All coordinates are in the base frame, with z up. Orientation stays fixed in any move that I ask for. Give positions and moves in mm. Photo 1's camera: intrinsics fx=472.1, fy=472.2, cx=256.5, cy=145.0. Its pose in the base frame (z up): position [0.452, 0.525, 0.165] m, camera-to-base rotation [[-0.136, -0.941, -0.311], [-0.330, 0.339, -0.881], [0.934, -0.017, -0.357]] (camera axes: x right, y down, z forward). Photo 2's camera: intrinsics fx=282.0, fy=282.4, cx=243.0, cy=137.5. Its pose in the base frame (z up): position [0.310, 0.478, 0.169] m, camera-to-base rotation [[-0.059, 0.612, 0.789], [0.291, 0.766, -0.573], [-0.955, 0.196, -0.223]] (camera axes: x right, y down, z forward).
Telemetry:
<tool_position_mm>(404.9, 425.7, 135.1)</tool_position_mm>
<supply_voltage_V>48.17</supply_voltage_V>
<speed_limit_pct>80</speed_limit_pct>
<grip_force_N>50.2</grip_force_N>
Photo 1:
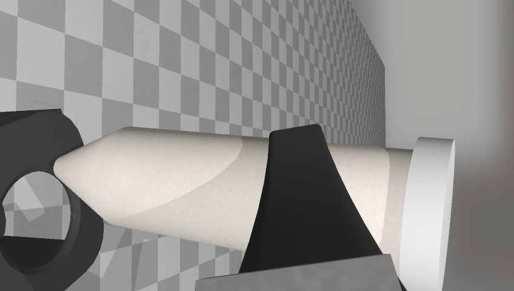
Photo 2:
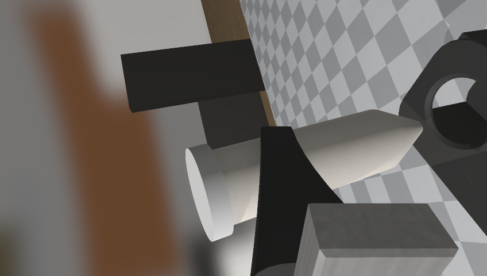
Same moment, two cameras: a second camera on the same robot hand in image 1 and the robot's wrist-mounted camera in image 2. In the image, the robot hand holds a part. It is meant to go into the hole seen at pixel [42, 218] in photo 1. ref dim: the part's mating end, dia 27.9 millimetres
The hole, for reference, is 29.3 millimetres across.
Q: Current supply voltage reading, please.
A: 48.17 V
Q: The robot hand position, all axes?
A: (404.9, 425.7, 135.1)
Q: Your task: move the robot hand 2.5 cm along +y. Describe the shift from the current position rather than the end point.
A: (0.0, 25.0, 0.0)
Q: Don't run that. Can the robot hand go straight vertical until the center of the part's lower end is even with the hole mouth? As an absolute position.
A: (404.9, 425.7, 127.2)
